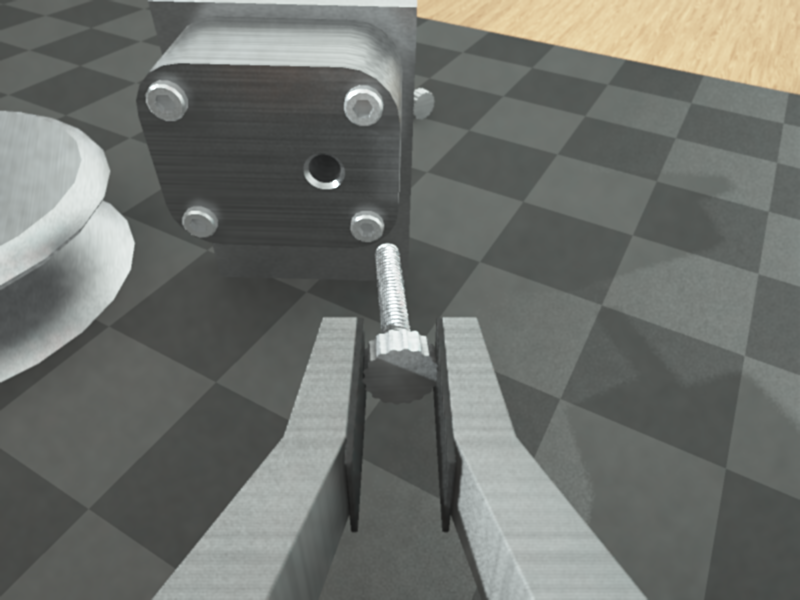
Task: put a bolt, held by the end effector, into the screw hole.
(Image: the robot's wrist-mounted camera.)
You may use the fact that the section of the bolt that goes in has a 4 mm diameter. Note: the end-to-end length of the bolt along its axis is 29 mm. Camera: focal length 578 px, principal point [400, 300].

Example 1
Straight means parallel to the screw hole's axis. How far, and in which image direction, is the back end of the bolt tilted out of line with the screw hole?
4.5° to the right

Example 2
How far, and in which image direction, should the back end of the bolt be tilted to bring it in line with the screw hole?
4.5° to the left

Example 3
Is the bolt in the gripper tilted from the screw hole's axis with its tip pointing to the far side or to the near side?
Far side

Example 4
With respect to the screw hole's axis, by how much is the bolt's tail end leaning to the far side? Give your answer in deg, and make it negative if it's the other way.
-8.0

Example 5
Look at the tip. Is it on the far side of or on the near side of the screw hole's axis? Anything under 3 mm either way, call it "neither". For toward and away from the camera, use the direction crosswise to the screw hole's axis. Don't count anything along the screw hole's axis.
Far side

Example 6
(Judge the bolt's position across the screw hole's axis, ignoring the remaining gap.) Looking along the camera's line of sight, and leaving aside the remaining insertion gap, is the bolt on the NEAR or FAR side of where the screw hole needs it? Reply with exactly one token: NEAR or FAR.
FAR
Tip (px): [387, 253]
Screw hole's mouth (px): [324, 171]
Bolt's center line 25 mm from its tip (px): [398, 355]
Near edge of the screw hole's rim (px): [325, 157]
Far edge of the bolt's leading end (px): [385, 263]
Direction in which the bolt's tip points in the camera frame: [-0.08, -0.59, 0.80]
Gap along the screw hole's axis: 10 mm
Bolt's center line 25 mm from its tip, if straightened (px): [379, 372]
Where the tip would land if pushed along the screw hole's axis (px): [389, 217]
